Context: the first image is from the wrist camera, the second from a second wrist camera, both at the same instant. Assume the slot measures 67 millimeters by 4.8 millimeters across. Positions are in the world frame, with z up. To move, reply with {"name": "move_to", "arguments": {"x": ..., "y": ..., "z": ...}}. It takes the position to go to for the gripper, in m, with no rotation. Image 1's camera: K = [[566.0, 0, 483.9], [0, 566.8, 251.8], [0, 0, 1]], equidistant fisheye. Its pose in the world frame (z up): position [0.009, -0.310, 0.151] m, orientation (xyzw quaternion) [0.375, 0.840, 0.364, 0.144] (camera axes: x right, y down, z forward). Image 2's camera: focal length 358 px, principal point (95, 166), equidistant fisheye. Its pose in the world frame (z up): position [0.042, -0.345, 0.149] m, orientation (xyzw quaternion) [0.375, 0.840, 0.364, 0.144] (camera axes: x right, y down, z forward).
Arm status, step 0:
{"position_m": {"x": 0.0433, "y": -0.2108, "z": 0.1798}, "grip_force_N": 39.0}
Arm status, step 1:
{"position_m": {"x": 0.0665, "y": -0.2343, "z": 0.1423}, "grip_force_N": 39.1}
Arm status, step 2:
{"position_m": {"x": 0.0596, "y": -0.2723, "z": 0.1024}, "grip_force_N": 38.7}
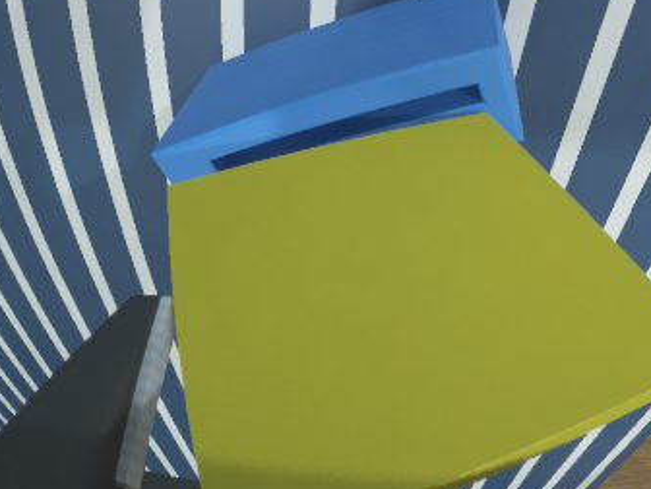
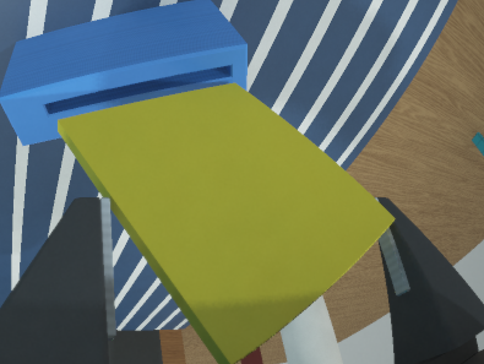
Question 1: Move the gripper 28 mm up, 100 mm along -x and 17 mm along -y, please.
{"name": "move_to", "arguments": {"x": -0.0404, "y": -0.2893, "z": 0.1304}}
